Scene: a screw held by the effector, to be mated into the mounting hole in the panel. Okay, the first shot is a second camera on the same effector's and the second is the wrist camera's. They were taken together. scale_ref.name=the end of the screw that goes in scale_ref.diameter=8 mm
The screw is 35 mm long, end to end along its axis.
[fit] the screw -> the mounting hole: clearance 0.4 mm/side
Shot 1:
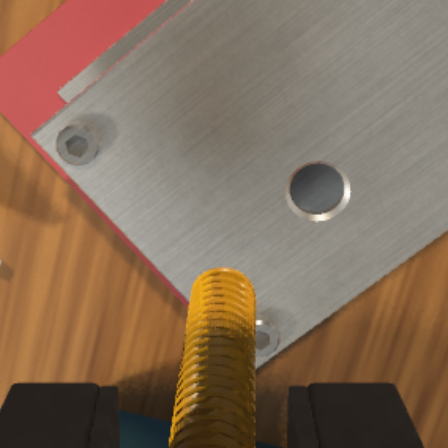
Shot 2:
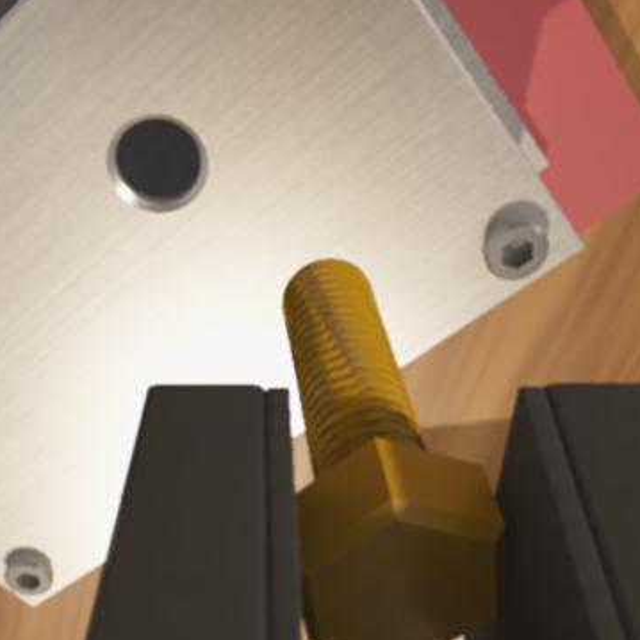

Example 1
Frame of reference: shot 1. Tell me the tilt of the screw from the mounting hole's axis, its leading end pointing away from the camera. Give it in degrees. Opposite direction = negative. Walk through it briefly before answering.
Leading end at (223, 294)
20 mm back along its center line: (212, 437)
If it were straight, that would be at (230, 432)
The difference has a component of 3.0 px farther from the camera
At about 9.32 px/mm, that's 3.0 / 9.32 = 0.3 mm
Its tail end leans asin(0.3 / 20) = 1° that way, so its leading end points closer to the camera
Answer: -1
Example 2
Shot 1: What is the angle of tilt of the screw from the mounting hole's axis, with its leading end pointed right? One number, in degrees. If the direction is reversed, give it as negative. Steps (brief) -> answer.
Leading end at (223, 294)
20 mm back along its center line: (212, 437)
If it were straight, that would be at (230, 432)
The difference has a component of 18.3 px left
At about 10.84 px/mm, that's 18.3 / 10.84 = 1.7 mm
Its tail end leans asin(1.7 / 20) = 5° that way, so its leading end points right
Answer: 5
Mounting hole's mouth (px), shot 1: (318, 191)
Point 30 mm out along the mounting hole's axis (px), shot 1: (361, 319)
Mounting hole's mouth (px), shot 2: (157, 165)
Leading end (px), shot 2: (326, 299)
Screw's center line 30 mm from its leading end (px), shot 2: (389, 539)
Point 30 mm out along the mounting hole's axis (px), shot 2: (135, 332)
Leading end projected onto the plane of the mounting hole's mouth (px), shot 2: (313, 163)
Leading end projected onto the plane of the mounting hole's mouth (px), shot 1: (219, 192)
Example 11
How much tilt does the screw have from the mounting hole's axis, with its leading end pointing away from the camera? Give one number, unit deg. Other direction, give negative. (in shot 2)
2
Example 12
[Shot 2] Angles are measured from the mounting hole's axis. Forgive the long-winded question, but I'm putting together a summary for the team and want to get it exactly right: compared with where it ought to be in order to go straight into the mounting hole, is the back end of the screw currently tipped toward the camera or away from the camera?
Toward
